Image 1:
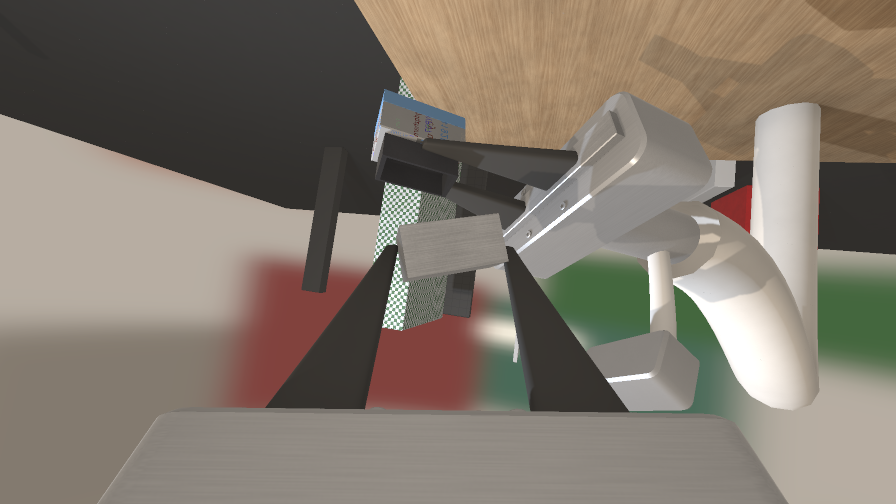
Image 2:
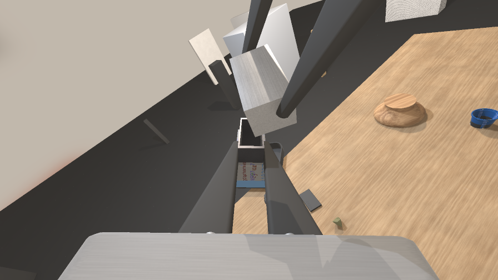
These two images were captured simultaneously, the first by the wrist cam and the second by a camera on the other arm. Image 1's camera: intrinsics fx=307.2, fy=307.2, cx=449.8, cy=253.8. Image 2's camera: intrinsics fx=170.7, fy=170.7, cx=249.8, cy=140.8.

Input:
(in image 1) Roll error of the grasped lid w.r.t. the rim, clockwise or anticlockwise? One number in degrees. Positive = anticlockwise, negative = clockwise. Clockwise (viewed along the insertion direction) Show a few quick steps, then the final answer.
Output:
Across its leading end, its midline runs from [397, 231] to [489, 219]
Matched to the rim, that would run from [398, 229] to [485, 222]
So it's rolled about 11° anticlockwise
So: 11
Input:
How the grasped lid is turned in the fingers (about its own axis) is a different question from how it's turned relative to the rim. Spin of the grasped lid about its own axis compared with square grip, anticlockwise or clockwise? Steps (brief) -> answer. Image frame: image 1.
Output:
Across its leading end, its midline runs from [397, 231] to [489, 219]
Square in the fingers, that would run from [397, 234] to [492, 217]
So it's rolled about 13° clockwise
So: clockwise
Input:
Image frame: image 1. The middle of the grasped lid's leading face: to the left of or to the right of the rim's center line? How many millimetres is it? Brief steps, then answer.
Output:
Leading end at [445, 225], rim at [416, 178]
Gap along the axis ≈ 33.0 mm
Pushed straight on, it lands at [445, 174]
Its miss has a component of 28.4 px to the right
Scale that way ≈ 1.85 px/mm
Offset = 28.4 / 1.85 = 15.4 mm
So: 15.4 mm right
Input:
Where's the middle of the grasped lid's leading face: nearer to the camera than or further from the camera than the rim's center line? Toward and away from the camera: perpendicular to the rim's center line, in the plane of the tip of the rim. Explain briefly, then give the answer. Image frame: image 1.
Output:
Image 1: leading end at [445, 225], rim at [416, 178]
Image 2: leading end at [265, 103], rim at [251, 131]
Let g be the gap along the axis, d the offset away from image 1's camera, and s the offset to the right in image 1
s ≈ 15.3 mm
In image 1 it looks 21.3 mm out along the axis: 0.75 g + 0.66 d - 0.04 s = 21.3
In image 2 it looks 8.8 mm across the axis (right is positive): -0.95 d + 0.32 s = 8.8
Solving: g = 32.8 mm, d = -4.1 mm
So: nearer
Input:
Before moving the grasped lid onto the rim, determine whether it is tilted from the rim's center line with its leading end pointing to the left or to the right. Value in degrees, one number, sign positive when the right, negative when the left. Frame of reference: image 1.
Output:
-12
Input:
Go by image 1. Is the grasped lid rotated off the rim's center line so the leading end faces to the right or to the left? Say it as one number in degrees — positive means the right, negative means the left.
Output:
-12
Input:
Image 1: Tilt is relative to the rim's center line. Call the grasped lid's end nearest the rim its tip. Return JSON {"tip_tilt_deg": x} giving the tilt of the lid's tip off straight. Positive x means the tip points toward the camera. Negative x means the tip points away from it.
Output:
{"tip_tilt_deg": 20}
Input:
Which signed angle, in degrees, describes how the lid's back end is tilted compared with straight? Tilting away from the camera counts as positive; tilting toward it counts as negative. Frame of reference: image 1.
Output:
+20°
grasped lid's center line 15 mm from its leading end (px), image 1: [450, 255]
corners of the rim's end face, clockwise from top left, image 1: [382, 154], [458, 176], [445, 197], [374, 179]
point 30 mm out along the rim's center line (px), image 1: [414, 224]
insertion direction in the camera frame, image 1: [-0.01, -0.88, 0.47]
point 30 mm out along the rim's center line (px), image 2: [251, 97]
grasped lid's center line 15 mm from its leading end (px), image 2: [260, 85]
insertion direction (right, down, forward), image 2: [0.00, 0.76, 0.65]
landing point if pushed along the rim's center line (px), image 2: [262, 141]
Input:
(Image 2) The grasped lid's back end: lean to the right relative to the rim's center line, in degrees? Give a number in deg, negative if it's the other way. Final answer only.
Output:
-14
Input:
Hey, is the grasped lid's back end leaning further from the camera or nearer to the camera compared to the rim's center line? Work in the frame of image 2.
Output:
nearer
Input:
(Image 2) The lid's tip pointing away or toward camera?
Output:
away
